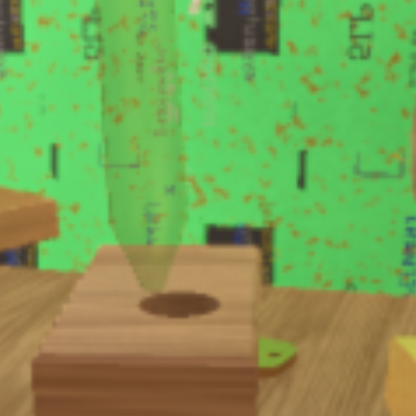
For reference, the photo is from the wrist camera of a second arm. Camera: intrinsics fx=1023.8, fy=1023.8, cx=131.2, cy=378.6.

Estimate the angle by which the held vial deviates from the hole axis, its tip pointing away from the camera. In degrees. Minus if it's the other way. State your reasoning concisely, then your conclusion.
If it were straight, the held vial would be seen about 73° from end-on
It's seen about 93° from end-on
Its upper end leans 93 - 73 = 20° further from the camera, so its tip points nearer to the camera
Final answer: -20

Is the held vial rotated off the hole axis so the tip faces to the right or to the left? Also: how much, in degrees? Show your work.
Tip at (153, 291)
30 mm back along its center line: (142, 122)
If it were straight, that would be at (149, 119)
The difference has a component of 8.3 px to the left
At about 5.81 px/mm, that's 8.3 / 5.81 = 1.4 mm
Its upper end leans asin(1.4 / 30) = 3° that way, so its tip points to the right
Final answer: 3° right

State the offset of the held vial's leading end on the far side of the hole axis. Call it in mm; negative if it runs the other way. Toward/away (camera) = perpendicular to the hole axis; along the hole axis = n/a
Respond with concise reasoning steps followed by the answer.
Tip at (153, 291), hole at (179, 304)
Gap along the axis ≈ 2.5 mm
Pushed straight in, it lands at (153, 305)
Its miss has a component of 0.3 px nearer to the camera
Scale that way ≈ 1.74 px/mm
Offset = 0.3 / 1.74 = 0.2 mm
Final answer: -0.2

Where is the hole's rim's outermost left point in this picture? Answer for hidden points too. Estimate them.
(138, 305)

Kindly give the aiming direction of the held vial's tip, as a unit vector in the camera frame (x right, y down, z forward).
[0.06, 1.00, 0.03]

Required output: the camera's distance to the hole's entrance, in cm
18.4 cm
